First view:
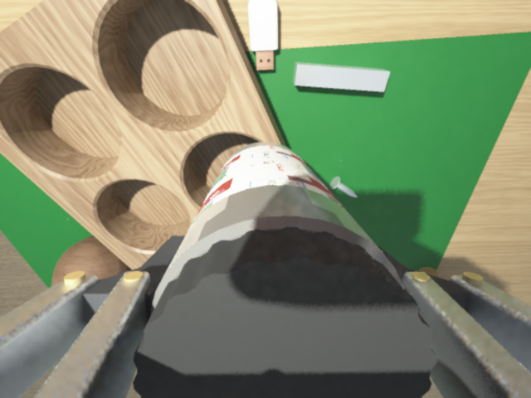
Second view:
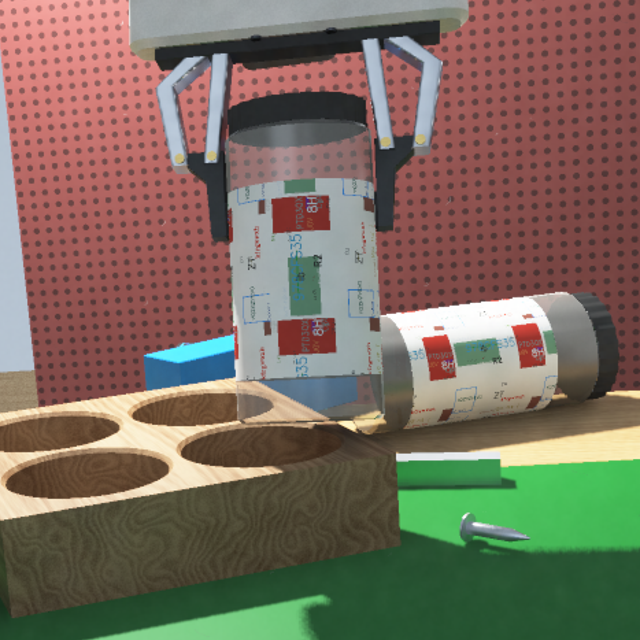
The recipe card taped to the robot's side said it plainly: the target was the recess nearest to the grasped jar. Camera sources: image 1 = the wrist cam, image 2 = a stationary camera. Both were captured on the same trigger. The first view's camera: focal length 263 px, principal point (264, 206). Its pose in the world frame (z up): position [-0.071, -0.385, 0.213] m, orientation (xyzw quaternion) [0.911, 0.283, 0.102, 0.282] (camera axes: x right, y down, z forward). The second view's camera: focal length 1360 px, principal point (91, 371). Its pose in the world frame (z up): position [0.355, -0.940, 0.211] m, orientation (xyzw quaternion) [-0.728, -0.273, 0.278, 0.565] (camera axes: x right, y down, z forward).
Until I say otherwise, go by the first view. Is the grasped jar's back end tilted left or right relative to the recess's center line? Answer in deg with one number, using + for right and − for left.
-0.8
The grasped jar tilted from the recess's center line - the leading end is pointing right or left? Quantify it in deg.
right, 0.8°
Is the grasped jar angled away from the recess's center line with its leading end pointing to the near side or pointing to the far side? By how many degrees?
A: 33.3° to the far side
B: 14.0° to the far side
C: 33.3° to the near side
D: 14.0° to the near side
B
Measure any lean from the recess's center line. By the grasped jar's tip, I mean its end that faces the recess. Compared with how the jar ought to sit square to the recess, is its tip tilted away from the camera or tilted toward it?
Away from the camera
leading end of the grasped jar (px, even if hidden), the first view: (264, 188)
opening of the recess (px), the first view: (232, 182)
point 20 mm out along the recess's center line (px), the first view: (230, 196)
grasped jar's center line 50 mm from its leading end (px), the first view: (267, 215)
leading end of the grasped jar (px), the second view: (311, 421)
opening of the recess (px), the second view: (260, 443)
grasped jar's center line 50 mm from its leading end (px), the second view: (305, 310)
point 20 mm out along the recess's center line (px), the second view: (256, 400)
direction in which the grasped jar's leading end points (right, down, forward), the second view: [0.04, 1.00, -0.03]
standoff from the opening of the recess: 9 mm
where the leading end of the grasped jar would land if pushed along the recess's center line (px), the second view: (312, 440)
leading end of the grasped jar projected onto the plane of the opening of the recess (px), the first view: (264, 181)
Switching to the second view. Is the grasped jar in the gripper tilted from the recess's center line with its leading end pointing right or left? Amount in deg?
left, 1.2°
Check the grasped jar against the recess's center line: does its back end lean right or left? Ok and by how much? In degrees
right, 1.2°
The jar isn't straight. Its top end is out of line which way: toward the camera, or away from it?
away
